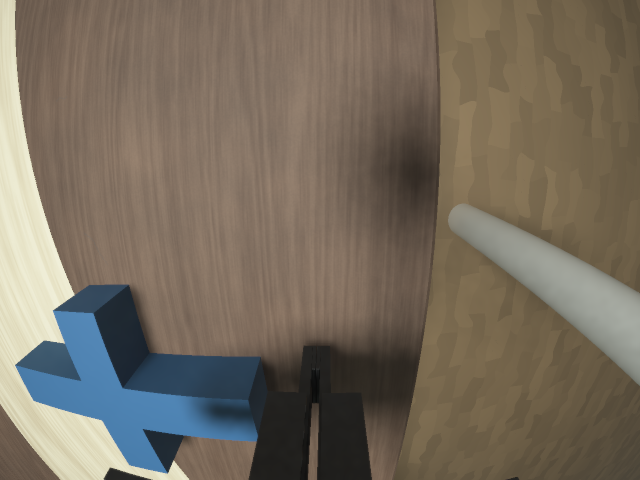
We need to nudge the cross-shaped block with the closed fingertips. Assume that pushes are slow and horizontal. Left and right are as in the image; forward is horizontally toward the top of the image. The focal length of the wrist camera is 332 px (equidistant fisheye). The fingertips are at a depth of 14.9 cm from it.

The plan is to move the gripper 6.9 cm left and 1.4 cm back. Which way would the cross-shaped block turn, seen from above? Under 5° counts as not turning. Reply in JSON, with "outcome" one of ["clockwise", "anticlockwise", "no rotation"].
{"outcome": "no rotation"}

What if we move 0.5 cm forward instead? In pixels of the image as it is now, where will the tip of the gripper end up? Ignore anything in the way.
(316, 355)

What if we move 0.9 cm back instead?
(316, 378)
